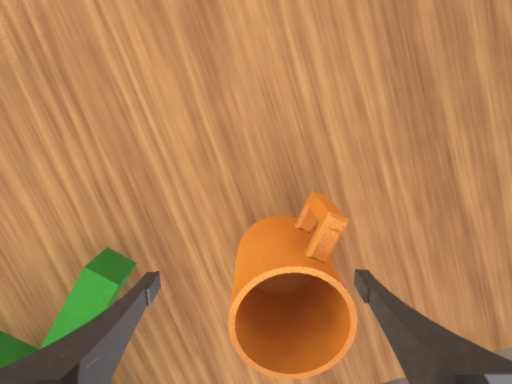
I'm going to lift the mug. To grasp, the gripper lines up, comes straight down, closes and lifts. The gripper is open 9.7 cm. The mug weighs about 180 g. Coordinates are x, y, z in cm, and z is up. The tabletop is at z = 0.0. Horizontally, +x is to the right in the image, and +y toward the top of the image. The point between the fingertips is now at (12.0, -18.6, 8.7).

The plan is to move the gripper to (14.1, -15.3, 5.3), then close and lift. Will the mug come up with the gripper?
No

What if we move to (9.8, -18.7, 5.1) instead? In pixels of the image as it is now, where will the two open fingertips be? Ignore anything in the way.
(142, 251) and (300, 249)

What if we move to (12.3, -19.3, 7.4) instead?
(173, 278) and (350, 276)

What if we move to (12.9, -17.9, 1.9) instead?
(200, 220) and (337, 219)

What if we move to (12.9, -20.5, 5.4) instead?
(193, 279) and (350, 277)

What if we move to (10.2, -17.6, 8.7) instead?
(123, 260) and (319, 258)

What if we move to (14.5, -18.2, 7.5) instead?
(212, 260) and (393, 257)

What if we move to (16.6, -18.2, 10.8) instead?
(252, 292) and (475, 290)

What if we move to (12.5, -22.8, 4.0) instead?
(193, 299) and (335, 297)
